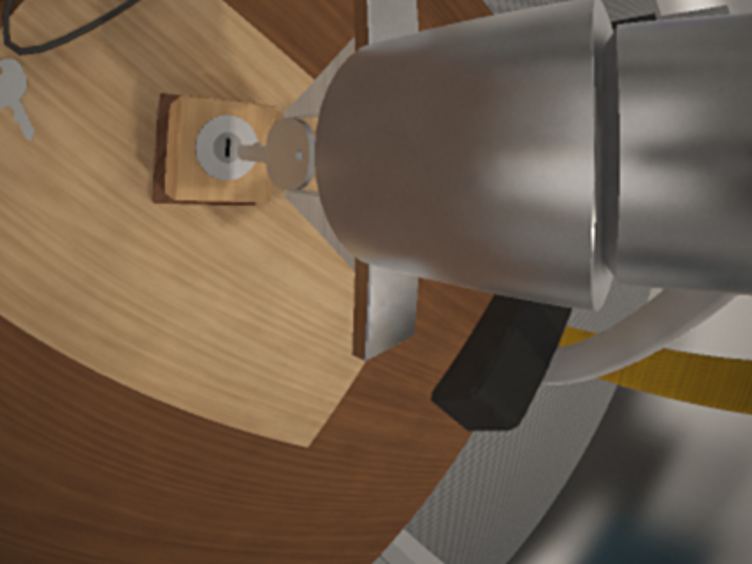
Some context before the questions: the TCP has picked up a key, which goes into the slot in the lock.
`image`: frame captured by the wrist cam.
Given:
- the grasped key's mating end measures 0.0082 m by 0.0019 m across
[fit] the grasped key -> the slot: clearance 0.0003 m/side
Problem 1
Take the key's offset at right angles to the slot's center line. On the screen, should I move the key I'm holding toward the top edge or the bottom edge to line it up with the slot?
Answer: top

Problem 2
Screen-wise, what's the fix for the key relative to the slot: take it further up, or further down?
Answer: Take it further up on the screen.

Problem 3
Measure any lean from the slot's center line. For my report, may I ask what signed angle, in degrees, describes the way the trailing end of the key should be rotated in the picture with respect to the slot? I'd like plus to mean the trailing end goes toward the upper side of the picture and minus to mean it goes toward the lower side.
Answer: +3.7°

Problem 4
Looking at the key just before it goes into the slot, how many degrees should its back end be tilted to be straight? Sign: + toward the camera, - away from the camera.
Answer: +13.2°
